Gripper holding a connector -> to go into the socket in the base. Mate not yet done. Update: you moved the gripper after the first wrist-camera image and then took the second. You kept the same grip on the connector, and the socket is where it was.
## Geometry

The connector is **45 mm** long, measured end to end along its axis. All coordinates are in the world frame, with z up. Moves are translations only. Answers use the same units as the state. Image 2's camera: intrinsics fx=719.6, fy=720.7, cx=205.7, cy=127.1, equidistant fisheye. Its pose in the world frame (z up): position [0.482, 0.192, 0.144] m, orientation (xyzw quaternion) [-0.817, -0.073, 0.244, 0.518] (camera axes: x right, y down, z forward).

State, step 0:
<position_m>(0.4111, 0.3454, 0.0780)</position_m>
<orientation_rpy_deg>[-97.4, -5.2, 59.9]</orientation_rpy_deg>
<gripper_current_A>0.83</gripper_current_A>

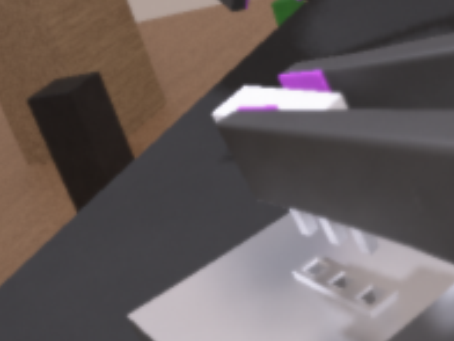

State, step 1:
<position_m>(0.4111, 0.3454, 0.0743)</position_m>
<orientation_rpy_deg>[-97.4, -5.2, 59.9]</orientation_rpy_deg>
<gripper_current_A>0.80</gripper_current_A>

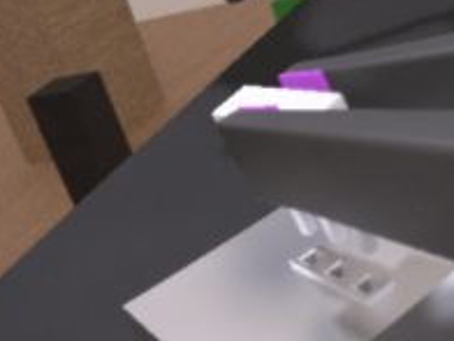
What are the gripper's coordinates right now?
(0.4111, 0.3454, 0.0743)
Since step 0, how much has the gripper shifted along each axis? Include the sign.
(0.0000, 0.0000, -0.0037)
